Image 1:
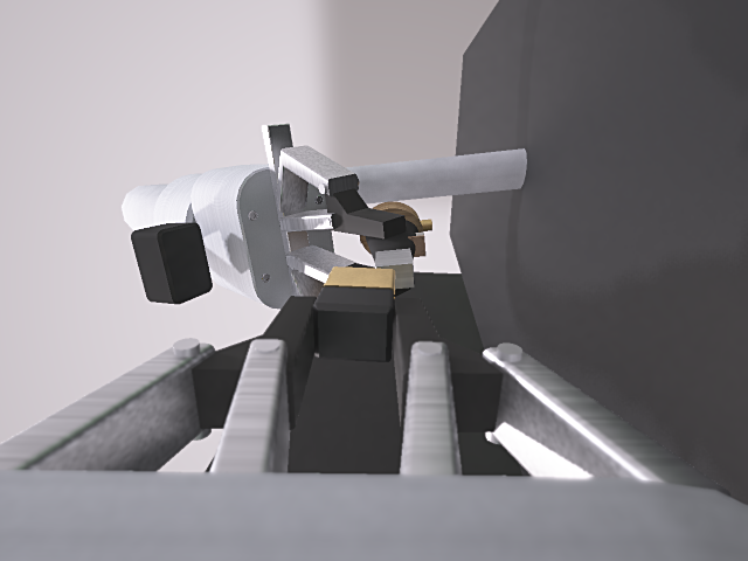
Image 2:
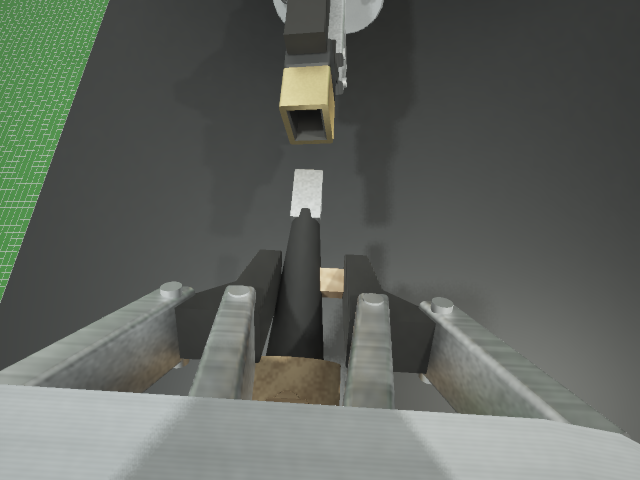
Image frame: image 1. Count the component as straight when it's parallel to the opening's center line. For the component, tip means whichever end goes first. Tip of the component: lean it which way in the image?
Left

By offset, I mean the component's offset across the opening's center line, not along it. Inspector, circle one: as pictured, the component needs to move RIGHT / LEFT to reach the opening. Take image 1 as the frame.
Left

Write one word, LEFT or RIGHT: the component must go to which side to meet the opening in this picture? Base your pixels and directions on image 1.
LEFT
